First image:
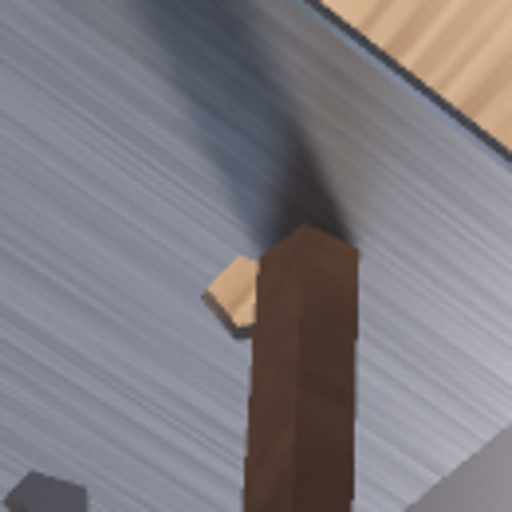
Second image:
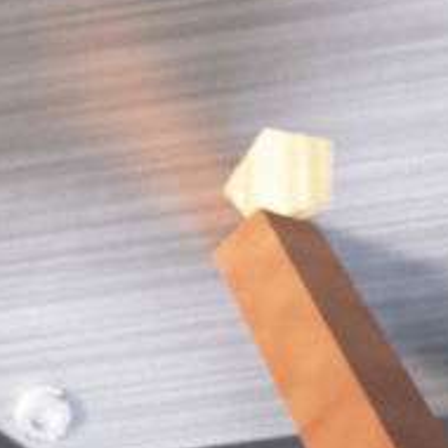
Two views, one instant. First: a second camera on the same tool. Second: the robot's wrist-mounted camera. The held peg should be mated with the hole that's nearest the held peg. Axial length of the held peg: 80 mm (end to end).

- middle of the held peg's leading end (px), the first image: [310, 267]
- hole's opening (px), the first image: [254, 301]
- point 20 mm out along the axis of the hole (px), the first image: [230, 482]
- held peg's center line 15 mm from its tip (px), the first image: [304, 403]
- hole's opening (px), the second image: [282, 181]
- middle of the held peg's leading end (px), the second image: [267, 254]
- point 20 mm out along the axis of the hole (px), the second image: [363, 287]
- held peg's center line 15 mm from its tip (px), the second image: [315, 343]
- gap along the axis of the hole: 0 mm
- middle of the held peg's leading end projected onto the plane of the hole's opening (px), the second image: [266, 253]
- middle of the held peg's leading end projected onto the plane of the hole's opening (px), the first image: [310, 265]

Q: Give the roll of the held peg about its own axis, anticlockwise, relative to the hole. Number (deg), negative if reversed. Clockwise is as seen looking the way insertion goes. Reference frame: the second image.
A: -9

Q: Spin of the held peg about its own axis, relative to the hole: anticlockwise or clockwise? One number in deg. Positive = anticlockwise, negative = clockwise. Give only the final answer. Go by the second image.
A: -9

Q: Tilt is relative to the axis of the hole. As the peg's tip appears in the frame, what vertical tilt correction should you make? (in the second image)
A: Tip tilted down

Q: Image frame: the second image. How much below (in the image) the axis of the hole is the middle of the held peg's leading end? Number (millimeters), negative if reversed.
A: 6

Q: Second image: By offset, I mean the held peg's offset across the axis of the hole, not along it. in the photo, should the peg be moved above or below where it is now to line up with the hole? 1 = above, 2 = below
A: 1

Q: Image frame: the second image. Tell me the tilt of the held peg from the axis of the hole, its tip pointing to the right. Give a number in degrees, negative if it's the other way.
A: 2
